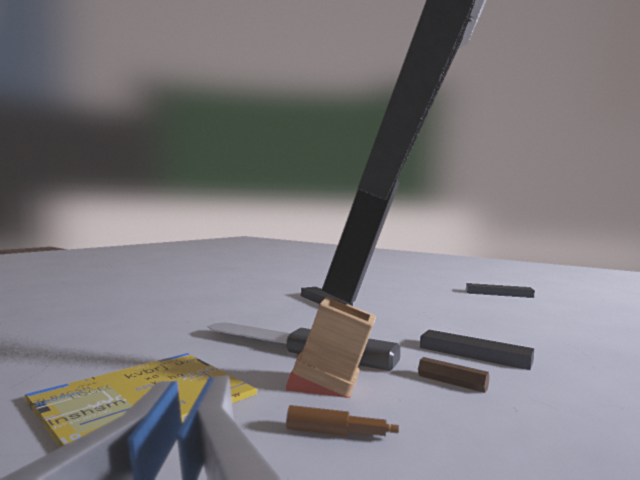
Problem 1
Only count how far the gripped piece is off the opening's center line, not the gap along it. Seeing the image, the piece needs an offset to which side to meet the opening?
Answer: The right
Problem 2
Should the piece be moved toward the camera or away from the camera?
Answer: toward the camera
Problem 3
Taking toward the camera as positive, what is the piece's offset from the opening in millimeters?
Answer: -10.3 mm
